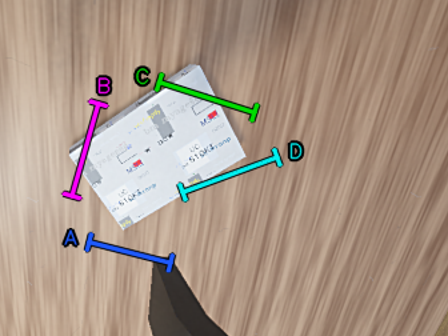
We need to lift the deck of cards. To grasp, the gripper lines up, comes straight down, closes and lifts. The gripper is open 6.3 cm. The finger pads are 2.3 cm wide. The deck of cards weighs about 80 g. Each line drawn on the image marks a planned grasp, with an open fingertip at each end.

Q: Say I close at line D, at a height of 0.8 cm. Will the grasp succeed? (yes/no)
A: no
